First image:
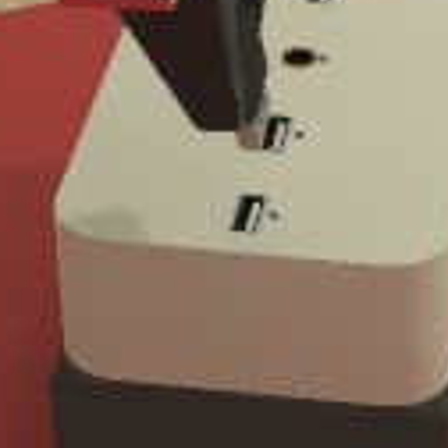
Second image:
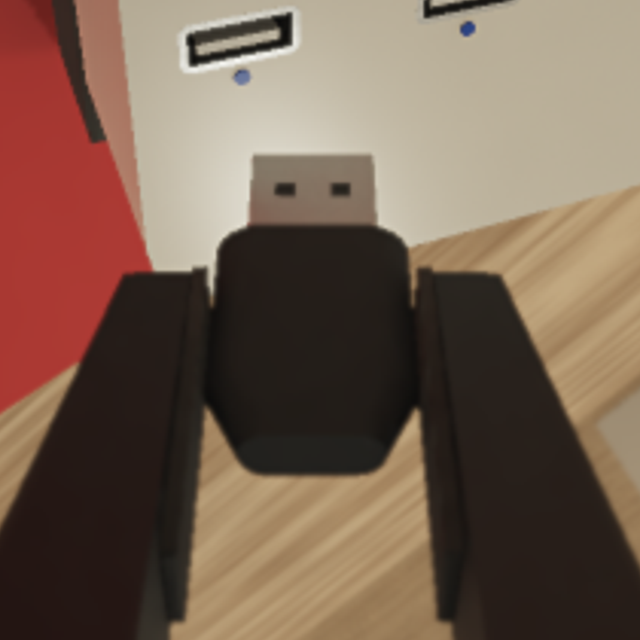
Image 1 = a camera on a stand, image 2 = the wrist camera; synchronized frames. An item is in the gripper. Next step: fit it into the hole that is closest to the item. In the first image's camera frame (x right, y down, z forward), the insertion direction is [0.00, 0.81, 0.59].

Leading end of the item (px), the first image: (255, 126)
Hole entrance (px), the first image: (248, 213)
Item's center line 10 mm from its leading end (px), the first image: (246, 96)
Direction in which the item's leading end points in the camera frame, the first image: [0.12, 0.56, 0.82]
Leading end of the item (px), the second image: (312, 170)
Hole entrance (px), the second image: (240, 39)
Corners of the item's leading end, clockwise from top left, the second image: (252, 152), (373, 152), (372, 187), (253, 187)
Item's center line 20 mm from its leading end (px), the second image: (312, 316)
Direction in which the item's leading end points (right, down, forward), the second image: [-0.01, -0.60, 0.80]
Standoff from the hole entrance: 20.9 mm
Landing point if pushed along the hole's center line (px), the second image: (248, 50)
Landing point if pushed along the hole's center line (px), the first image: (257, 211)
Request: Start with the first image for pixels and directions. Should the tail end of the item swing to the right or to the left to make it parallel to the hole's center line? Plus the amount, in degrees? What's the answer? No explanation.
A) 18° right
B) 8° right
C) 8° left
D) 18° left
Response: B
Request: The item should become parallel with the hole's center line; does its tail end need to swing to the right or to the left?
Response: Right
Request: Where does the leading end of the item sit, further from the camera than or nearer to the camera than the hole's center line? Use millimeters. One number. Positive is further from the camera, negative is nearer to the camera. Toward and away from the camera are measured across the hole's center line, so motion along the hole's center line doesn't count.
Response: 0.5
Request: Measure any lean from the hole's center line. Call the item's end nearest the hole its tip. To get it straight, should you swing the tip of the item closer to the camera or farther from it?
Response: closer
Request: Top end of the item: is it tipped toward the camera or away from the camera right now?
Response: toward
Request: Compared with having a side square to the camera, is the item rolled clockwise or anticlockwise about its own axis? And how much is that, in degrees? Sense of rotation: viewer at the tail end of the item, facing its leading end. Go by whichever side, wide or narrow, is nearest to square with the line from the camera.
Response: 21° clockwise
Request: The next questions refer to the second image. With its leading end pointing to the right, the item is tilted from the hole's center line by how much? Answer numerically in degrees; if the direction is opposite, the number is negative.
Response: 18
